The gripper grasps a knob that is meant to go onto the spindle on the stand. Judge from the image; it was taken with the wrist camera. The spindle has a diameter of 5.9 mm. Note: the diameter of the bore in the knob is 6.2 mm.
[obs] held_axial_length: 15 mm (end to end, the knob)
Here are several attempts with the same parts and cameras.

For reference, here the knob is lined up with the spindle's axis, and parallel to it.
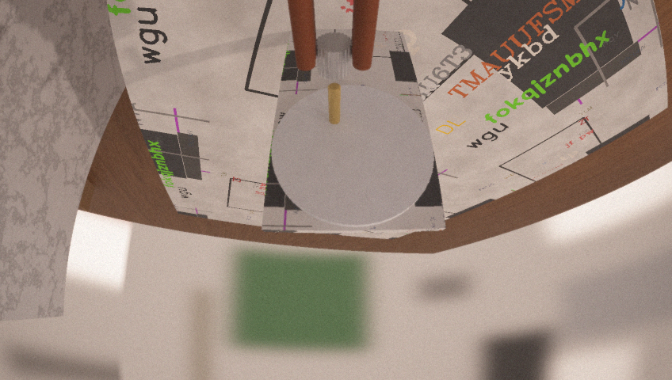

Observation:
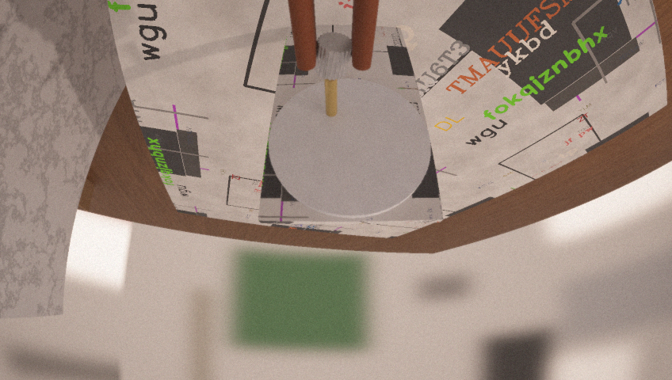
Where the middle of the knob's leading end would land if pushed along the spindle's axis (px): (330, 83)
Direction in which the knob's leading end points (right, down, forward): [-0.15, 0.40, 0.91]
